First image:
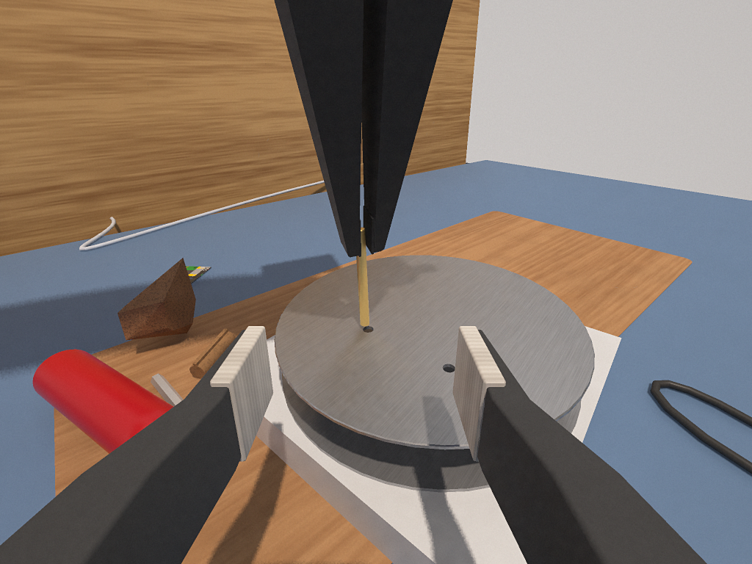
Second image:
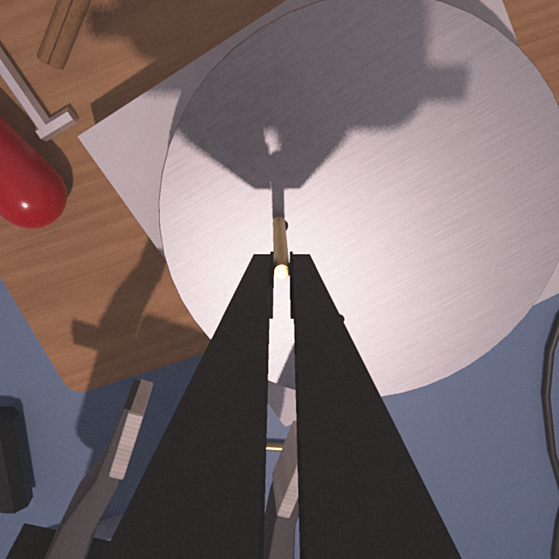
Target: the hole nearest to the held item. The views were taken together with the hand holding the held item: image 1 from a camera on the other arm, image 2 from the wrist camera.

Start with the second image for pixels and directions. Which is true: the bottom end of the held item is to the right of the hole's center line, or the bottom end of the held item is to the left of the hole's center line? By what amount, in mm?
left, 0.8 mm

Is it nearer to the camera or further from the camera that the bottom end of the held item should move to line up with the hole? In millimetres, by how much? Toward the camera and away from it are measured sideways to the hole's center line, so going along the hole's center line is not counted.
further, 2.0 mm

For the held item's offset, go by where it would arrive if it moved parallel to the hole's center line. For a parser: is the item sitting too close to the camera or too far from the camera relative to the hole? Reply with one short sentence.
It is too close to the camera.
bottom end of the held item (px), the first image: (364, 324)
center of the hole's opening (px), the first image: (368, 329)
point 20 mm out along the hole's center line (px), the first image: (366, 295)
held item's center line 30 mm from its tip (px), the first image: (362, 271)
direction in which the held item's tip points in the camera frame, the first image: [0.03, 0.88, 0.48]
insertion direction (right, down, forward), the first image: [0.03, 0.88, 0.48]
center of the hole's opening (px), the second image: (281, 225)
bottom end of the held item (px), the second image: (278, 222)
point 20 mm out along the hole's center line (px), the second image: (282, 242)
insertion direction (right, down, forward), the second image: [-0.02, -0.38, 0.93]
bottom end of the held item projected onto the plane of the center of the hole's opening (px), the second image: (278, 220)
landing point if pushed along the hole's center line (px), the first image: (365, 327)

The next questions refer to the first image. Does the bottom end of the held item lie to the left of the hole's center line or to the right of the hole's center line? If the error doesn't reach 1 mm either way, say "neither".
left
